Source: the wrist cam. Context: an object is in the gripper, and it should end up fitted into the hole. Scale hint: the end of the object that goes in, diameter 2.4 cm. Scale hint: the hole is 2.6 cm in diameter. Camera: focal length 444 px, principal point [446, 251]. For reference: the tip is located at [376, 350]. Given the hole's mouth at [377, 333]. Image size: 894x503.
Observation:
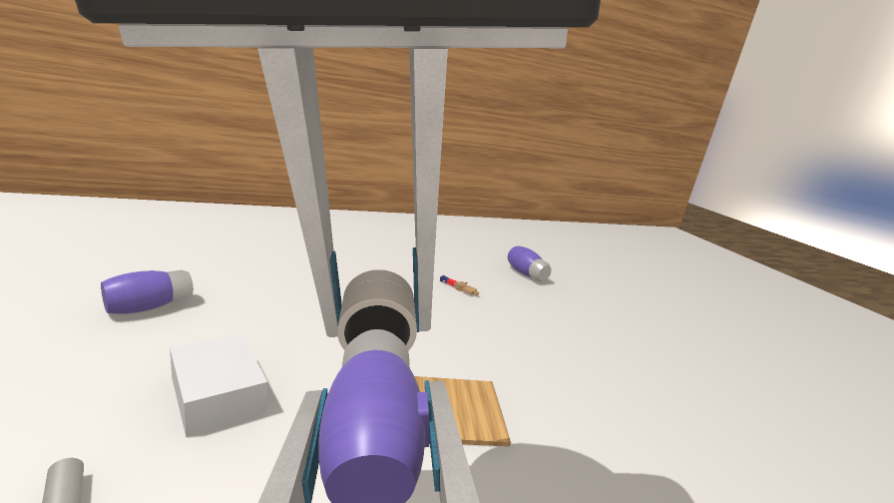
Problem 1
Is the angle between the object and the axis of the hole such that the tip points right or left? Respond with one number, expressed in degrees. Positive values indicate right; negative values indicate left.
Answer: 0

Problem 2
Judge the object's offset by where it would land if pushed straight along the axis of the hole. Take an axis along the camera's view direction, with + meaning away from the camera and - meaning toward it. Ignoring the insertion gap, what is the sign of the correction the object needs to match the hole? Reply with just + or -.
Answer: -

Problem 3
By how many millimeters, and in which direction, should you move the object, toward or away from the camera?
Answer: 0.7 mm toward the camera

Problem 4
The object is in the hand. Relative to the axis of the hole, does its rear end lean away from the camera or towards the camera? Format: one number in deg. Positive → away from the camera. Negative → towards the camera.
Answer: 0
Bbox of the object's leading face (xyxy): [350, 329, 402, 371]
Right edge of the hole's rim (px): [410, 333]
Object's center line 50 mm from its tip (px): [371, 464]
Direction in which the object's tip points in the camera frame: [-0.11, -0.43, 0.90]
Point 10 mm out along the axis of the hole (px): [376, 348]

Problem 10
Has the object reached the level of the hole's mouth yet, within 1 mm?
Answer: No
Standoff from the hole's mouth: 10.2 mm
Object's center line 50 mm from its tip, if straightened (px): [372, 464]
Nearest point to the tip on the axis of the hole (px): [376, 349]
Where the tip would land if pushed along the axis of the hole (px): [377, 334]
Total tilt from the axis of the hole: 0 deg
